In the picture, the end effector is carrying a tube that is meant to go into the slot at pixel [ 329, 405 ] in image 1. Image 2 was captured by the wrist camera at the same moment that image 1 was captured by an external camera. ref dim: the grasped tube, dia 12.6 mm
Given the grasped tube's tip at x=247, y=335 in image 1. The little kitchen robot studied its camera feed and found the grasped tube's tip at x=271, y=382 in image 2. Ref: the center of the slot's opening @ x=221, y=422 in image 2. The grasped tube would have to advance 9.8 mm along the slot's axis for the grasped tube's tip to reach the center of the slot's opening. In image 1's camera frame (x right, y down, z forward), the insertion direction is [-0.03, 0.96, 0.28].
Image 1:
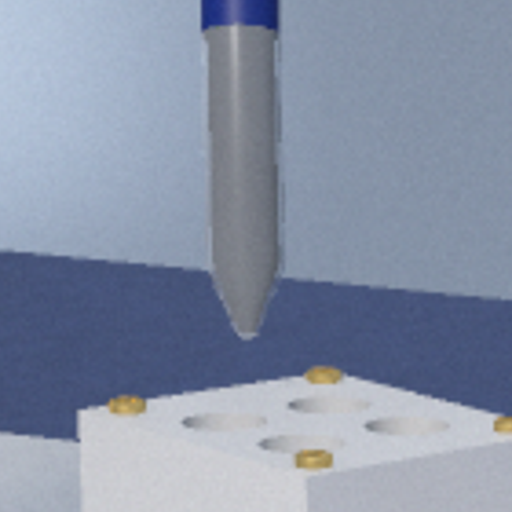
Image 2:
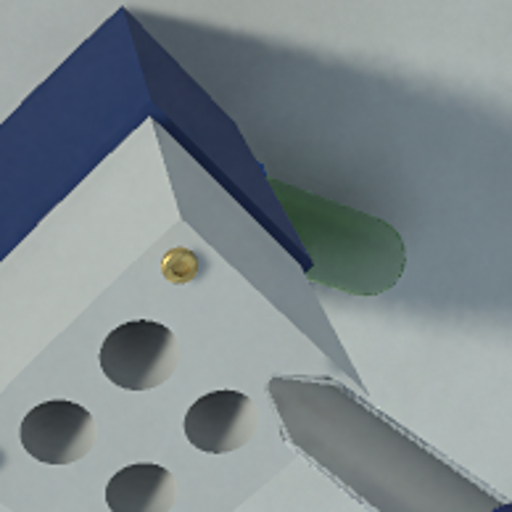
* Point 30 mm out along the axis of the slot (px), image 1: x=325, y=220
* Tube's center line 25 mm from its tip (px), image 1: x=244, y=184
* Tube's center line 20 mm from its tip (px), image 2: x=348, y=440
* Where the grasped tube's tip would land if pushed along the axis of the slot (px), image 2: x=259, y=351
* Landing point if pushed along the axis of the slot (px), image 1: x=248, y=395

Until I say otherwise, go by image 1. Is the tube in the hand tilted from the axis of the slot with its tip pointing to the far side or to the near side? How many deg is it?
Near side, 22°

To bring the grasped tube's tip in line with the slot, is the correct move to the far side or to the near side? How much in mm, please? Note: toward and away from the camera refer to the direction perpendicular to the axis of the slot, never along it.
Near side, 8.1 mm

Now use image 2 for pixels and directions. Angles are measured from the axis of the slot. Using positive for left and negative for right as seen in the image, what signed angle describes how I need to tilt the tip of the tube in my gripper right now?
-22°
